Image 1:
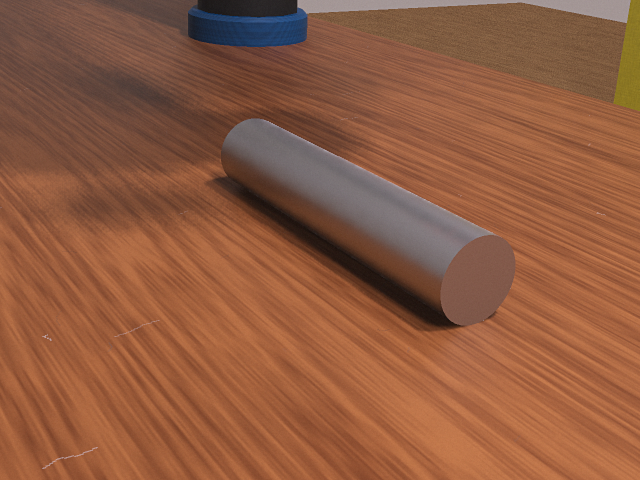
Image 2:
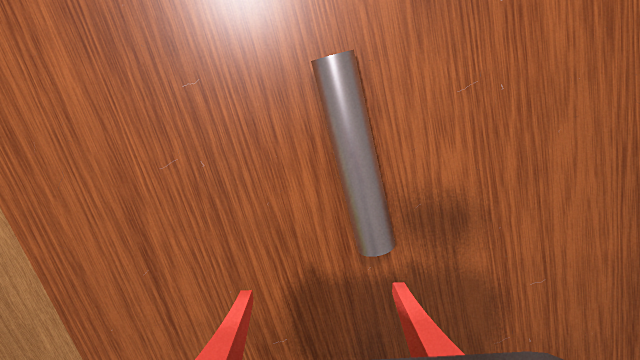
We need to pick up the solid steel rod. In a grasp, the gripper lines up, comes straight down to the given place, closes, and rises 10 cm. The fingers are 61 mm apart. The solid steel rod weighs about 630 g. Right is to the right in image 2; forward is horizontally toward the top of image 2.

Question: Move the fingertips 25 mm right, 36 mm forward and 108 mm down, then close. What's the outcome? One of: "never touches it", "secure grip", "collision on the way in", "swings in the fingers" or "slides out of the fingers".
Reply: secure grip

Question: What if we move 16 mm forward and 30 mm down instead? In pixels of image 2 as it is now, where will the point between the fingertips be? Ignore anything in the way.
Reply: (321, 229)

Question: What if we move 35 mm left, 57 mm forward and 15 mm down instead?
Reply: (241, 156)
